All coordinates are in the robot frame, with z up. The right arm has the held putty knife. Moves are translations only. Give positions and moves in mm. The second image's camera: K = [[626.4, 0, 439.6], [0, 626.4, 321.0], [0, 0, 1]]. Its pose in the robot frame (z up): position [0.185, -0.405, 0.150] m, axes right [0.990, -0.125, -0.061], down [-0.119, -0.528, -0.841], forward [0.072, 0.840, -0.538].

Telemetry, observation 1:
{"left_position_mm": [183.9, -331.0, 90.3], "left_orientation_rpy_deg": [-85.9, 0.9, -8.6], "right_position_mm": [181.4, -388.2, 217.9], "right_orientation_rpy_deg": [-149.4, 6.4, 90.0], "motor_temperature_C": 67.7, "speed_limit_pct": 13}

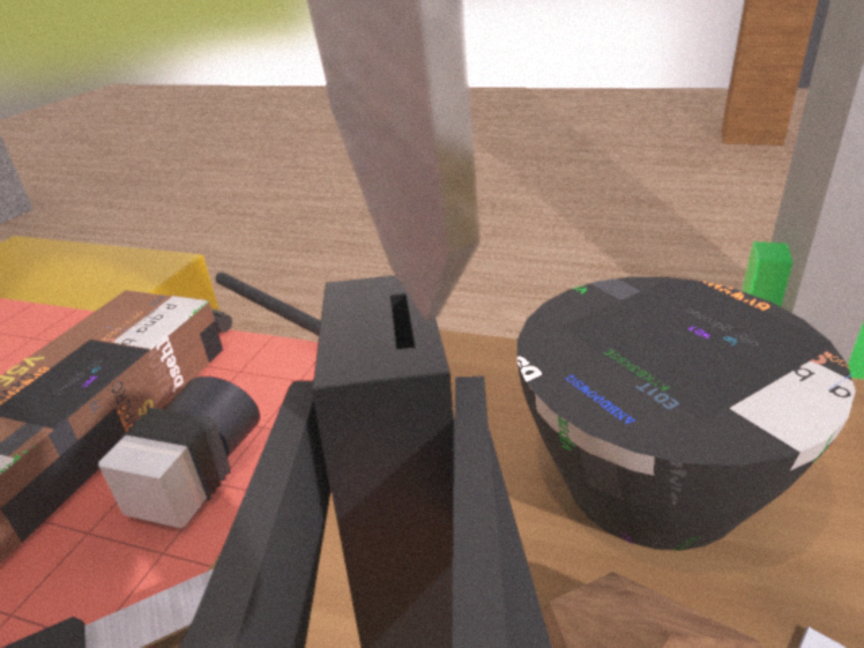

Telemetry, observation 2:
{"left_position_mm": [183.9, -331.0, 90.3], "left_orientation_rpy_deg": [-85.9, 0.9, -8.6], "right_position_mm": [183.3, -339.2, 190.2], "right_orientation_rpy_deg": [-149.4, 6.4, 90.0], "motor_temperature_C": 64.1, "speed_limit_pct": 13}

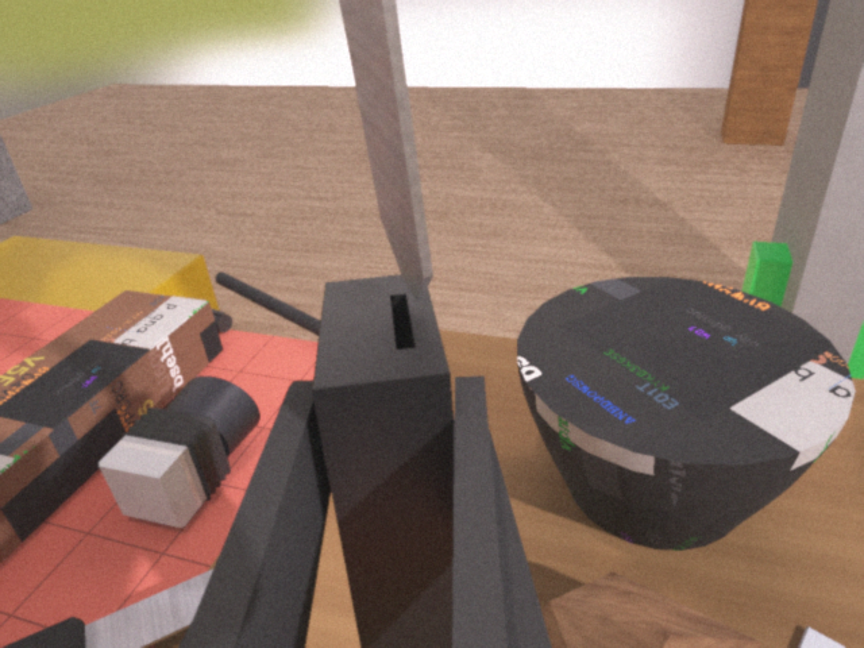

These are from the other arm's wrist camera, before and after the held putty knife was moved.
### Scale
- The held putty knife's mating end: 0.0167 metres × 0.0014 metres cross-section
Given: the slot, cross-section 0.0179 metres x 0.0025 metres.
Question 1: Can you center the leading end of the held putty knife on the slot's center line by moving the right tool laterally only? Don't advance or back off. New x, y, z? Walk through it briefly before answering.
Now at [183.3, -339.2, 190.2]
Move by [-2.1, -4.9, 0.6]
x: 183.3 - 2.1 = 181.2
y: -339.2 - 4.9 = -344.1
z: 190.2 + 0.6 = 190.8
So: [181.2, -344.1, 190.8]
